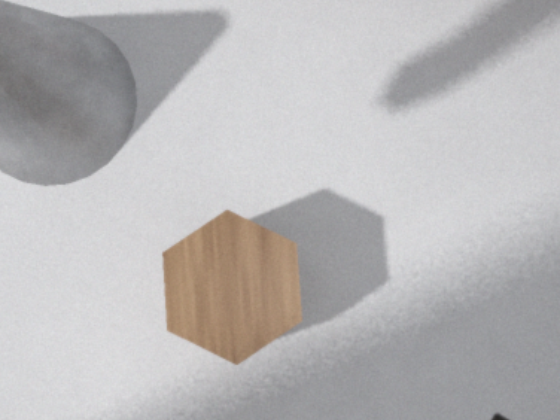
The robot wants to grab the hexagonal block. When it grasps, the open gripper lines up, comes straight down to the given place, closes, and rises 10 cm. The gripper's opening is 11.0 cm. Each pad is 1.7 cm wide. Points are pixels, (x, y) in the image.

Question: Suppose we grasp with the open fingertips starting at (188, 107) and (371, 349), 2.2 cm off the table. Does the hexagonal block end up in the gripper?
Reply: No
